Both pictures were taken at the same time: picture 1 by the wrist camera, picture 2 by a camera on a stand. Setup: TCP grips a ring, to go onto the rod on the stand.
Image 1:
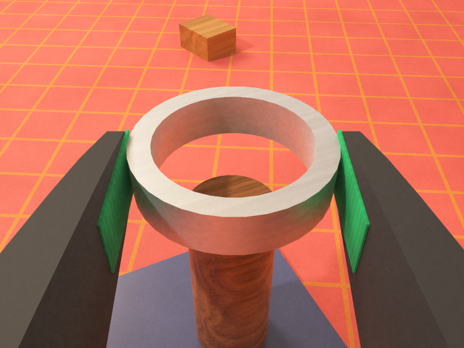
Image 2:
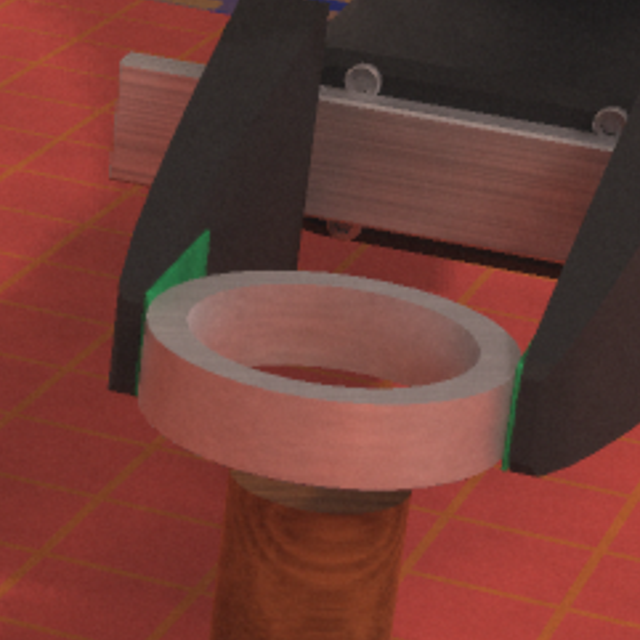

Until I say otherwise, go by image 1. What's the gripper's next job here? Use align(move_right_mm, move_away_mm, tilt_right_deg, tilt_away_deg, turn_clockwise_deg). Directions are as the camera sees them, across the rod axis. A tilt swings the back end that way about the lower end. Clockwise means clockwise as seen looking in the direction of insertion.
align(-0.4, -0.8, 0, 0, 0)
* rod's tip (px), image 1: [231, 205]
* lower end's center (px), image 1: [233, 178]
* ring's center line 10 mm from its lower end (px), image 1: [233, 141]
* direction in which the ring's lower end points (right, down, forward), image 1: [0.00, 0.75, 0.66]
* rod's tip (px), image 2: [320, 476]
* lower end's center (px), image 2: [322, 418]
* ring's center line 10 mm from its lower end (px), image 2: [333, 335]
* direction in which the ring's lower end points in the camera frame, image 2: [-0.09, 0.93, 0.35]
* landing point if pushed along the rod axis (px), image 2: [315, 478]
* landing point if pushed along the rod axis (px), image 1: [233, 203]
